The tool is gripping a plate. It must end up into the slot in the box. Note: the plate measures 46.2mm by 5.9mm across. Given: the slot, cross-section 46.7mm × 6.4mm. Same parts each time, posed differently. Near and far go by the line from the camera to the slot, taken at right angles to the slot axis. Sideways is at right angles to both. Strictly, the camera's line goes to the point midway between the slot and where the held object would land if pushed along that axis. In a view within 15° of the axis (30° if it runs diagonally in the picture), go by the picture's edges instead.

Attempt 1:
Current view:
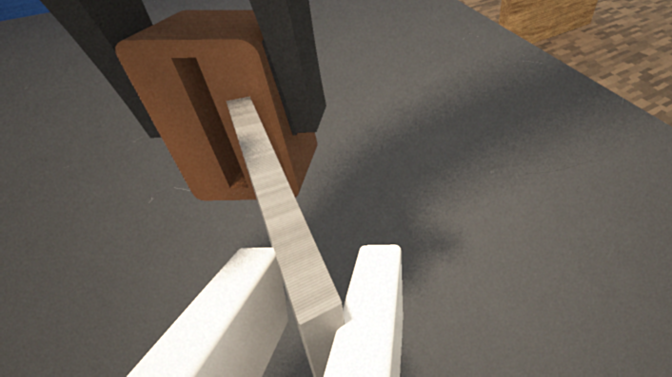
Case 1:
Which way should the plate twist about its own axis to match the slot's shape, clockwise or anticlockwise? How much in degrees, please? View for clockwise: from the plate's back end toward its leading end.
Anticlockwise, 3 deg
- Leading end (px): [256, 163]
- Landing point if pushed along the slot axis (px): [259, 159]

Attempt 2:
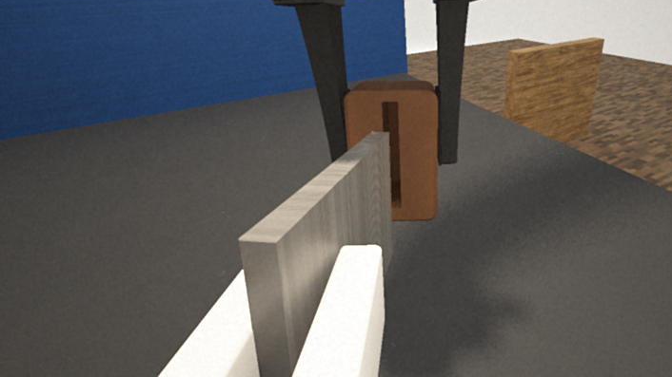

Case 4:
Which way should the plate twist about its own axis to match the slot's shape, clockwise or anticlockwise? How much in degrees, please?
0 deg
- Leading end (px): [382, 195]
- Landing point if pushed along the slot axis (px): [388, 170]

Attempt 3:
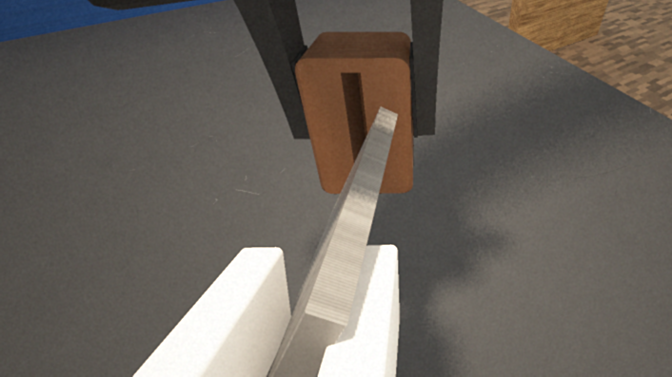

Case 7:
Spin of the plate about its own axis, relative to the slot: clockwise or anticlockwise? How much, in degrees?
Clockwise, 26 deg
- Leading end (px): [362, 165]
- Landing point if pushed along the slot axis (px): [366, 147]

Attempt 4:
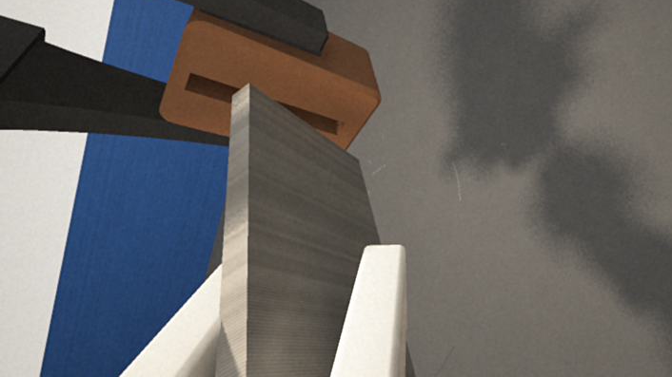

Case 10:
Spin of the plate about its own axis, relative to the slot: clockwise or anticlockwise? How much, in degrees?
Clockwise, 24 deg
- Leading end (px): [305, 132]
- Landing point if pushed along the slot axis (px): [304, 112]

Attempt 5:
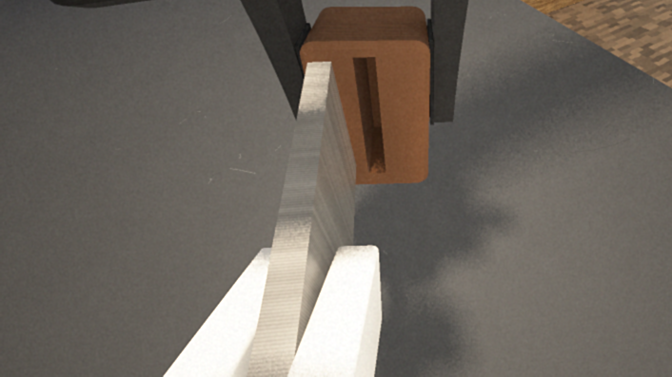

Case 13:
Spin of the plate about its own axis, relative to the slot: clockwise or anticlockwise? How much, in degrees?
0 deg
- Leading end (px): [336, 122]
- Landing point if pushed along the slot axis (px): [338, 113]

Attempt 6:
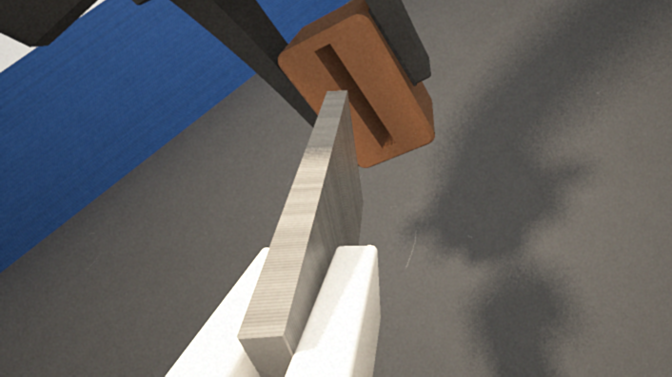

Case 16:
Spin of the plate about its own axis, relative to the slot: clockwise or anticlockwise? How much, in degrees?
Clockwise, 26 deg
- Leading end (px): [347, 153]
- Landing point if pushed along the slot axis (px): [356, 118]
